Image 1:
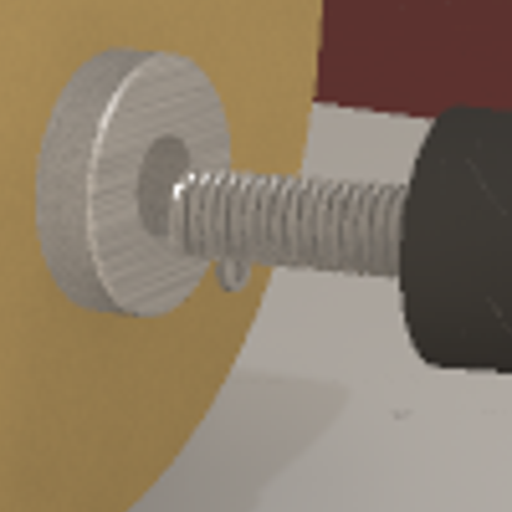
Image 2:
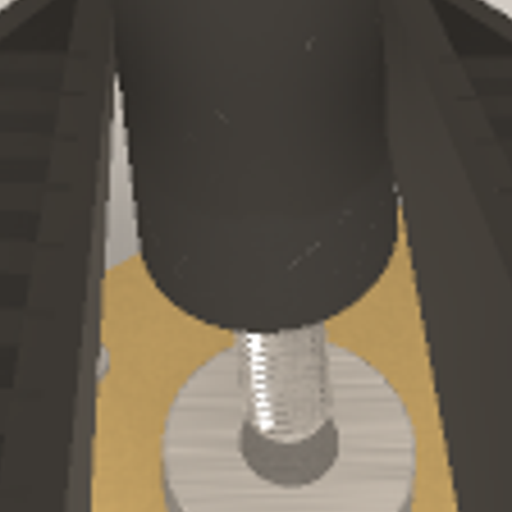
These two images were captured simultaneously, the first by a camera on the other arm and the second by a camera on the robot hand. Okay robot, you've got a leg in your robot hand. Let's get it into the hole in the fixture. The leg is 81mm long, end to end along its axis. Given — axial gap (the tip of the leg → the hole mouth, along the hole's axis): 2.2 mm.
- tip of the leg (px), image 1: [187, 212]
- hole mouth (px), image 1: [165, 186]
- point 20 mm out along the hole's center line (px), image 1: [372, 210]
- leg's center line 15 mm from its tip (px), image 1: [350, 227]
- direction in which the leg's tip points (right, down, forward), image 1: [-0.93, -0.09, 0.36]
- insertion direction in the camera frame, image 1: [-0.89, -0.11, 0.44]
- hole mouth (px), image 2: [289, 440]
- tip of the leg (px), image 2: [288, 404]
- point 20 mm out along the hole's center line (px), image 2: [295, 289]
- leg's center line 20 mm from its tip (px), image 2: [271, 253]
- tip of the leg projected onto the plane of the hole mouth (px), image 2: [287, 420]
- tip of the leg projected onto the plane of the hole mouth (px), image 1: [166, 209]

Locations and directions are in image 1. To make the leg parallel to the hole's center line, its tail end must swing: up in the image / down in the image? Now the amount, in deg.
1° down

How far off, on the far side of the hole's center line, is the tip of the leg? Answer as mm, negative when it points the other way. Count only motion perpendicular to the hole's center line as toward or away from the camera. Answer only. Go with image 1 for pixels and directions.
+1

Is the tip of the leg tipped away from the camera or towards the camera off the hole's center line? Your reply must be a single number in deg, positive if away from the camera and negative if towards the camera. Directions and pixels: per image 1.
-5

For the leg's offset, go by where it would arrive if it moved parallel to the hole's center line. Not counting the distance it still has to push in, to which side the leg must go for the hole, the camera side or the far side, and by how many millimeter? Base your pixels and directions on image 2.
To the camera side, 2 mm.

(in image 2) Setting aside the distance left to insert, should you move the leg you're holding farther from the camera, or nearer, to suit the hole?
Nearer
